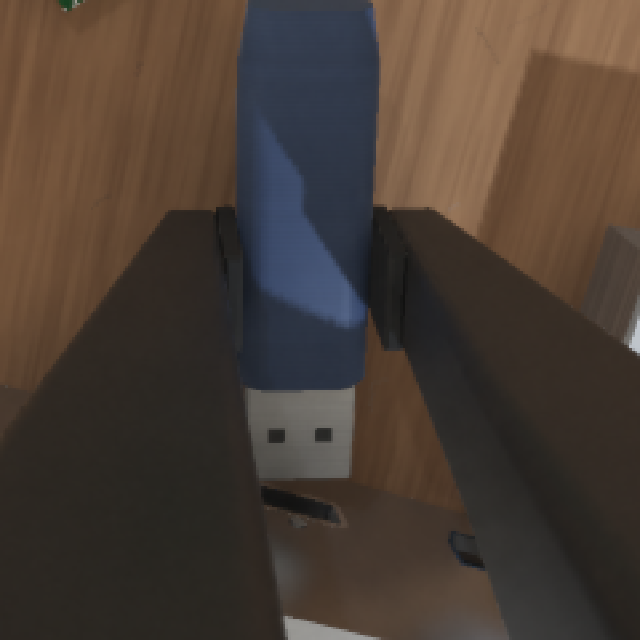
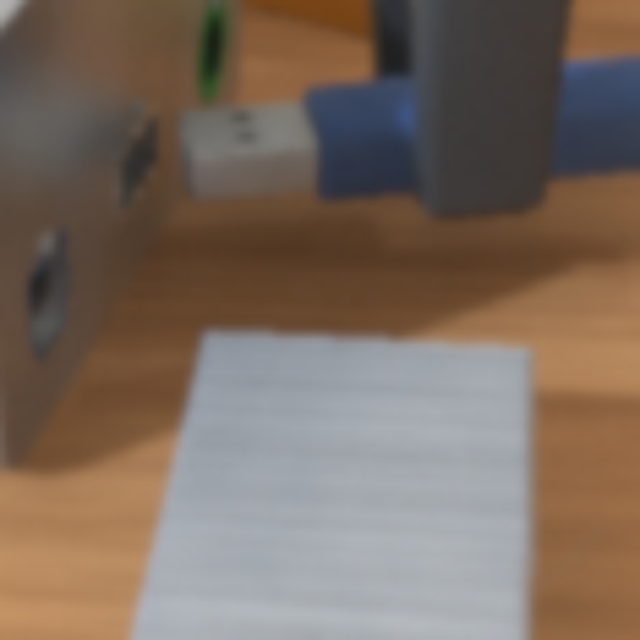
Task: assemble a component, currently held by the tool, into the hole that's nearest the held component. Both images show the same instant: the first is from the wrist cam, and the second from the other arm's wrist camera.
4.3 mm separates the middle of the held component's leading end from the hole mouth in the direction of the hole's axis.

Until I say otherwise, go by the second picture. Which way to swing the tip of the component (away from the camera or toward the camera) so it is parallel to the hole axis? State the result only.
away

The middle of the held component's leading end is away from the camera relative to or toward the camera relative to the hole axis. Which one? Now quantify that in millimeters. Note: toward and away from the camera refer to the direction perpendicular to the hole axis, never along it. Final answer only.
0.4 mm away

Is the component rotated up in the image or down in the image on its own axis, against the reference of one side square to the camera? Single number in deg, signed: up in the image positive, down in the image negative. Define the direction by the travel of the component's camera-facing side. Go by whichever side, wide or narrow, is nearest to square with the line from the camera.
-21

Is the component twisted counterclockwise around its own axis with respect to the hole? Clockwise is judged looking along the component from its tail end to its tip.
no
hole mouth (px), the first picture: [288, 501]
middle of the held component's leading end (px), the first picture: [296, 470]
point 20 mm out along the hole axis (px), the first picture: [354, 349]
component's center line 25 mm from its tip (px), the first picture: [302, 266]
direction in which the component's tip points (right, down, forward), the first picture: [-0.02, 0.91, 0.42]
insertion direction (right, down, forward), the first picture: [-0.37, 0.88, 0.31]
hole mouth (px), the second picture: [138, 161]
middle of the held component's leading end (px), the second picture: [184, 156]
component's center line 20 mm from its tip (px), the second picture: [396, 136]
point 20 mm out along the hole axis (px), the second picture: [346, 182]
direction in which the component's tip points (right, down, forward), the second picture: [-1.00, 0.09, 0.02]
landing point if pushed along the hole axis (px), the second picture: [140, 151]
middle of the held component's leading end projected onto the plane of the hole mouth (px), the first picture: [282, 502]
